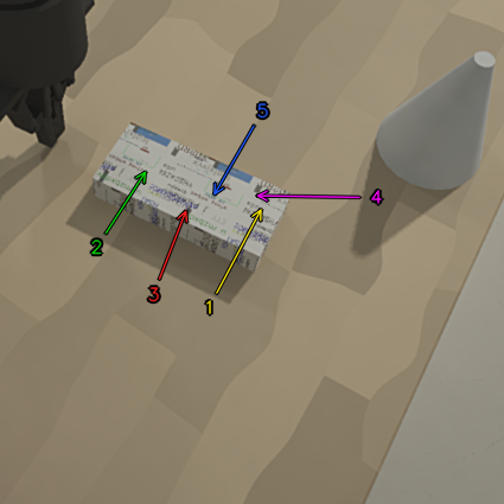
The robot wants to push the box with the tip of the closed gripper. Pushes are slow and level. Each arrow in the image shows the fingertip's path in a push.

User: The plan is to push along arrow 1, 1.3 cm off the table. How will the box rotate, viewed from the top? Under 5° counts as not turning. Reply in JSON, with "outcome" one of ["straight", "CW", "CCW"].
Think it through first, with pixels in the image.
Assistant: The push goes from [216, 293] to [260, 210].
In the image, it goes mostly up.
The center of mass is at [190, 194].
The push's line passes right of the center of mass.
Pushing up, right of the center of mass, turns it counterclockwise.
Answer: {"outcome": "CCW"}
